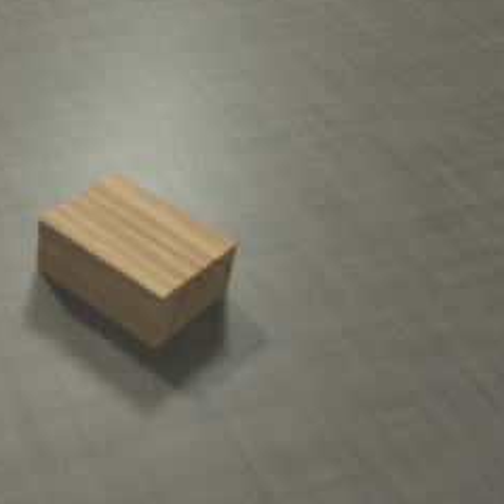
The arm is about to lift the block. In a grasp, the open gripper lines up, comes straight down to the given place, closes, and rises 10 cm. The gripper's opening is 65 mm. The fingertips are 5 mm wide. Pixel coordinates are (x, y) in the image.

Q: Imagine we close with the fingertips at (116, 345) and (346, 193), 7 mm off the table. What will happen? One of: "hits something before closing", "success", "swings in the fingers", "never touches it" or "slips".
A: slips
